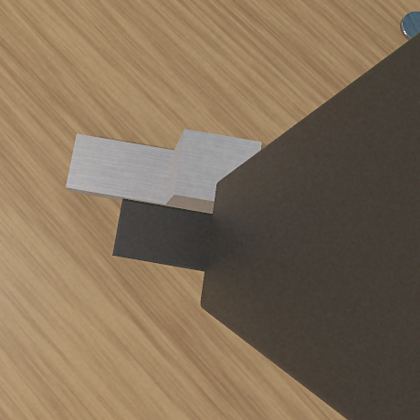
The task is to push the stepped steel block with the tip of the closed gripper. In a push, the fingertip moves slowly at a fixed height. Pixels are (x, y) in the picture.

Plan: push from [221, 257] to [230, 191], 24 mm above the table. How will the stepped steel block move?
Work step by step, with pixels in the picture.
In the picture, it goes mostly up.
The center of mass is at [176, 176].
The push's line passes right of the center of mass.
Pushing up, right of the center of mass, turns it counterclockwise.
Answer: It slides, and turns counterclockwise by about 15° (seen from above).
